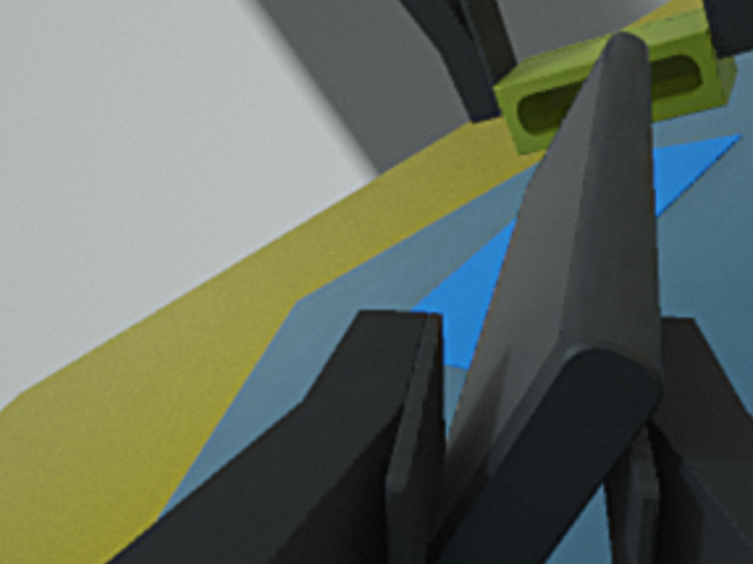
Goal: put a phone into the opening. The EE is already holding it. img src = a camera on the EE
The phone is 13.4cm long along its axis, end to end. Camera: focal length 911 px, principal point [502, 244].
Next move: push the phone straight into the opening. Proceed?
Not yet. Tilt the phone's back end 10° left and 3° down in the image, pivoting on its leading end. Roll it 44° clockwise, as seen from its back end. Then guide it straight in.
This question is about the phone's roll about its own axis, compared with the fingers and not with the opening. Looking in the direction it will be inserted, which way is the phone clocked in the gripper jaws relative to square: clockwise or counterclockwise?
Clockwise
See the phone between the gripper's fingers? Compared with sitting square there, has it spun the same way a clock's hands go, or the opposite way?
It has spun the same way as a clock's hands, by 26°.
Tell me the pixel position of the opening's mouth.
[605, 97]
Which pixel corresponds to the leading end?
[584, 125]
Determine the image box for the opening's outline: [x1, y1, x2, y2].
[511, 49, 707, 139]
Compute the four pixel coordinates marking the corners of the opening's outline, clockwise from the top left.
[511, 99], [694, 49], [707, 94], [525, 139]
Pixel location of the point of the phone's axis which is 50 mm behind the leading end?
[569, 207]
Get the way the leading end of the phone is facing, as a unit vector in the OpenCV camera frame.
[0.14, -0.41, 0.90]
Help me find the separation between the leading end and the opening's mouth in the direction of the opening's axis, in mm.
22.9 mm
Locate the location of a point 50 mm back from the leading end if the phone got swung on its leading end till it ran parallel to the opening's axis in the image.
[521, 216]
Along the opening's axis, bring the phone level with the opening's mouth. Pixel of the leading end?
[605, 95]
